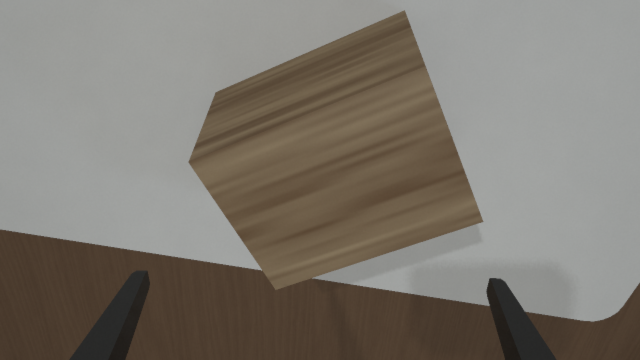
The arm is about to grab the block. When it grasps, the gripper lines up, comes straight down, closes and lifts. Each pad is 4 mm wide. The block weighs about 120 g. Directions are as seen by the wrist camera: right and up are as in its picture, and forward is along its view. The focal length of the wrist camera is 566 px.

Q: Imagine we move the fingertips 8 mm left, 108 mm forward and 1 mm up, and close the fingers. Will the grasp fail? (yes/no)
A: yes

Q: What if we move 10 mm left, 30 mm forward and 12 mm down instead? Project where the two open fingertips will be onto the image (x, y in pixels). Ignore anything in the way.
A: [144, 306] and [408, 312]

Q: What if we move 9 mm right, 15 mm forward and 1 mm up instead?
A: [211, 262] and [508, 268]

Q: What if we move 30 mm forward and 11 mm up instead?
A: [187, 207] and [450, 213]

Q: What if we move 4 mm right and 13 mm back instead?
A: [150, 289] and [536, 297]

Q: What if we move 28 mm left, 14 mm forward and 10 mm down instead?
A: [36, 314] and [336, 320]
